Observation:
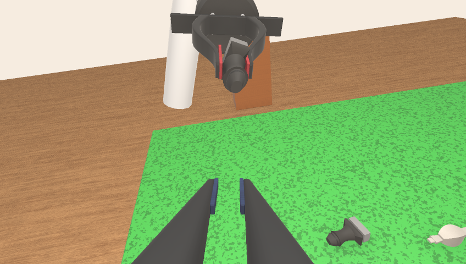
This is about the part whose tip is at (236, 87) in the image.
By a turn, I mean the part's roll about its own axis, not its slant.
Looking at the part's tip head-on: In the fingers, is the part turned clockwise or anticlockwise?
Clockwise
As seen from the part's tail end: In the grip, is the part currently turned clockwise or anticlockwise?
Anticlockwise
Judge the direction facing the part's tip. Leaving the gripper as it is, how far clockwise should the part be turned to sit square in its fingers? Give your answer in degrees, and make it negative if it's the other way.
-17
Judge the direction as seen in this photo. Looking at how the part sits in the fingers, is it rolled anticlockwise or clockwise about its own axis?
Clockwise
